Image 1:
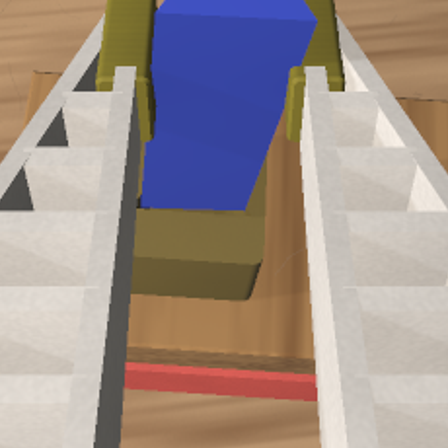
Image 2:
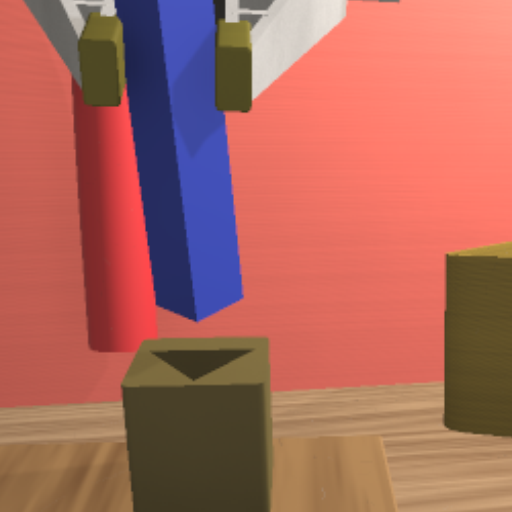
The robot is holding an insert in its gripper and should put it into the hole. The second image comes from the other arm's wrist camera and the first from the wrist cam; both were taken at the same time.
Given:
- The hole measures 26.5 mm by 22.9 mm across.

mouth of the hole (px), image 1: [194, 179]
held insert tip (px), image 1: [193, 180]
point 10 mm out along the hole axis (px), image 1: [195, 162]
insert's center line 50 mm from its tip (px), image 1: [216, 73]
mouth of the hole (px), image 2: [200, 359]
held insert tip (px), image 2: [199, 308]
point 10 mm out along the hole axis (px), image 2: [197, 319]
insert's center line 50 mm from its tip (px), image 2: [172, 90]
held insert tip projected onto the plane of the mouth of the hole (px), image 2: [202, 353]
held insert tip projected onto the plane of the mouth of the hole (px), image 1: [192, 198]
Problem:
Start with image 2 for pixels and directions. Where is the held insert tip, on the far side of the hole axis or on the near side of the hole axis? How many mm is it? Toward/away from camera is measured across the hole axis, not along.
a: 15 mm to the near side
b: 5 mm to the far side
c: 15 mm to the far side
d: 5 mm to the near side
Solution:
b
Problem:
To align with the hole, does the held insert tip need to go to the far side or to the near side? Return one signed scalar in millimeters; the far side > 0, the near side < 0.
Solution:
-5
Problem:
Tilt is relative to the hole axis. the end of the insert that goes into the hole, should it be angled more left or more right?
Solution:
left
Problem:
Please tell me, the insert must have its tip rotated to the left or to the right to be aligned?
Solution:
To the left.
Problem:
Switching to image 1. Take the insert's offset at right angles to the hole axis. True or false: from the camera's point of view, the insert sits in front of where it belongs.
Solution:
True
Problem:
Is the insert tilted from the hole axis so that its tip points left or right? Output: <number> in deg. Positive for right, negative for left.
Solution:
-3
